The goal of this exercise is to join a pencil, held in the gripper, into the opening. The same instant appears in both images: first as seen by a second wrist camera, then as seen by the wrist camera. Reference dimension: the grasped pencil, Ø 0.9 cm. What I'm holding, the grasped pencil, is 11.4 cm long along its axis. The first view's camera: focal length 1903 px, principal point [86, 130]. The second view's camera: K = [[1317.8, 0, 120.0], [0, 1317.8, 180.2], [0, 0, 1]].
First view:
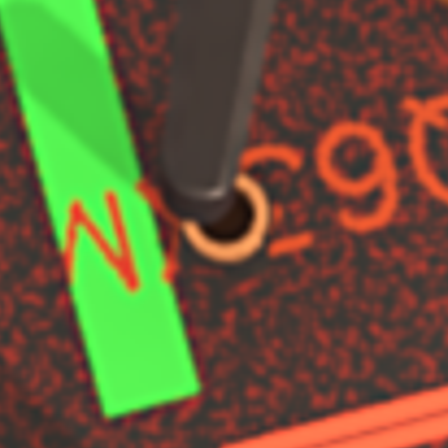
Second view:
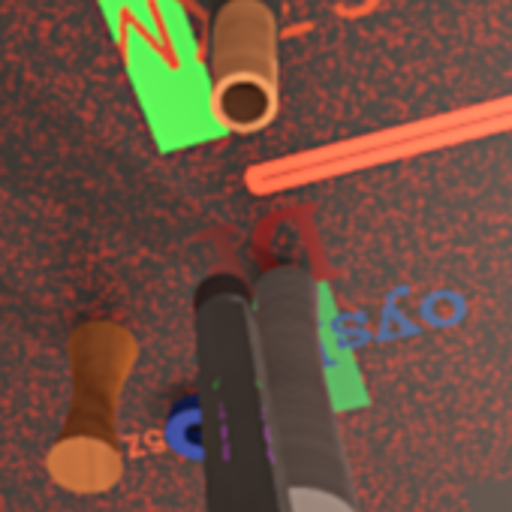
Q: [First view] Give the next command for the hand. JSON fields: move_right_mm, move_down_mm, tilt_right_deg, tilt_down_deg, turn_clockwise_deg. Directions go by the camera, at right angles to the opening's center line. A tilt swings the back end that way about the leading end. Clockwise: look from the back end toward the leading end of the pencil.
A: {"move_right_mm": 3.0, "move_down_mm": -0.1, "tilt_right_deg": -4, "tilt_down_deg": 17, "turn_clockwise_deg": 0}
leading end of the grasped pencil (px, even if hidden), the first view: [196, 191]
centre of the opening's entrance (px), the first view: [224, 214]
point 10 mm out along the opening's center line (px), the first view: [224, 211]
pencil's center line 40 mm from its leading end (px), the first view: [218, 53]
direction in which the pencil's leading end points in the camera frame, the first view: [0.00, 0.37, 0.93]
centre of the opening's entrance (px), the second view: [244, 102]
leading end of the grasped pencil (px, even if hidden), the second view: [222, 298]
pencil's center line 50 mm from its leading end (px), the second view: [241, 448]
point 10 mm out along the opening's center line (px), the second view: [243, 128]
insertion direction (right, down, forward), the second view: [0.08, -0.53, 0.85]
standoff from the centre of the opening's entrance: 61.7 mm
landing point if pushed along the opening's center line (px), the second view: [228, 103]
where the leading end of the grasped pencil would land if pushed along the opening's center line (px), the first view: [205, 214]
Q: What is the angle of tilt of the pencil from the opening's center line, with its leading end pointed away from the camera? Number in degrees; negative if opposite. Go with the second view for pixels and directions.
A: 17
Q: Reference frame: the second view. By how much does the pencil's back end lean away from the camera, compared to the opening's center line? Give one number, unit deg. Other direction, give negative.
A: -17
